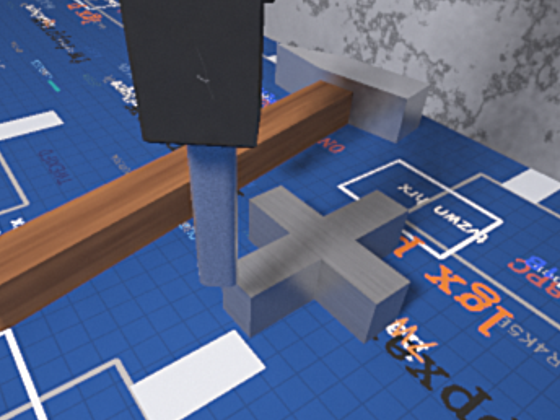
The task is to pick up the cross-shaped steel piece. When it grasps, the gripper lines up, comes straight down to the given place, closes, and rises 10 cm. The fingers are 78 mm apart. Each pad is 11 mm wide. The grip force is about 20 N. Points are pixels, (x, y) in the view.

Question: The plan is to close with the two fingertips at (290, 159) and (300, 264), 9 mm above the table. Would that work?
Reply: No
